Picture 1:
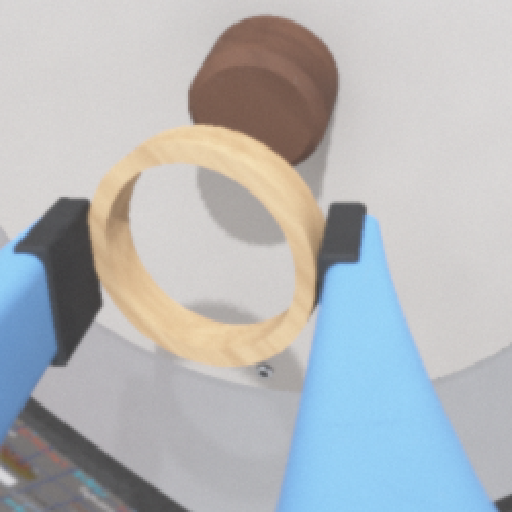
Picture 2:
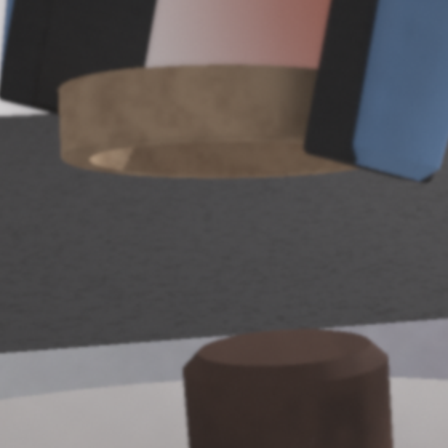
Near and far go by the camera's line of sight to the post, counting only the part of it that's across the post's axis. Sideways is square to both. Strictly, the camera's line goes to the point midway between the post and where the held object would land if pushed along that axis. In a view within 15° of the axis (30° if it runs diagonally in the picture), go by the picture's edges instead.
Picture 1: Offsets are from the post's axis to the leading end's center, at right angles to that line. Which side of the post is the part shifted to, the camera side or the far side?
The far side, 7.1 mm.

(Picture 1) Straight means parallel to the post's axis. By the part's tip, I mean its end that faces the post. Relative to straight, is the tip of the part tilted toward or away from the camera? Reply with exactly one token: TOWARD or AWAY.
AWAY

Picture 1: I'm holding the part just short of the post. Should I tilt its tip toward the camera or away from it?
Toward the camera.

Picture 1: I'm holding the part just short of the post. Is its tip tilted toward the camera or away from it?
Away from the camera.

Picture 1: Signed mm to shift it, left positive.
2.7 mm

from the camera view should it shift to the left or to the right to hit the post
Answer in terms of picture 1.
to the left

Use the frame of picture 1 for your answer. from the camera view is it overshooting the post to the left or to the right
to the right

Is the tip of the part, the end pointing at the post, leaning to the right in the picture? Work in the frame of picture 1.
Yes
